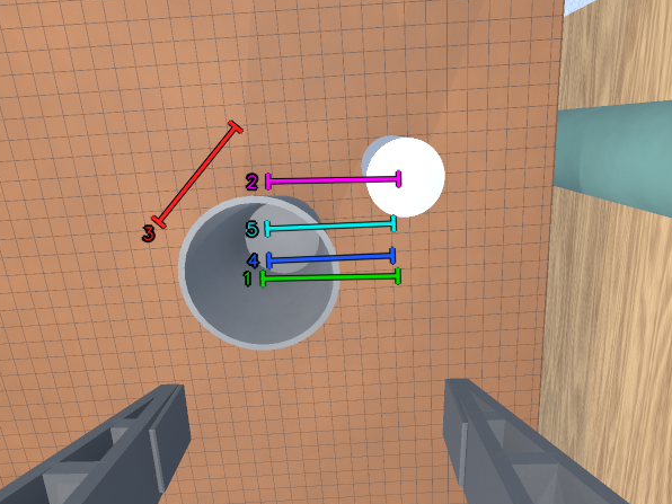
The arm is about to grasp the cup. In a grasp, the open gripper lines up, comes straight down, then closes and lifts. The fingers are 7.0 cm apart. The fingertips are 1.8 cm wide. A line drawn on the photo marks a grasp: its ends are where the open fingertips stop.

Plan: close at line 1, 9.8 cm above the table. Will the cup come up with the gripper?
No
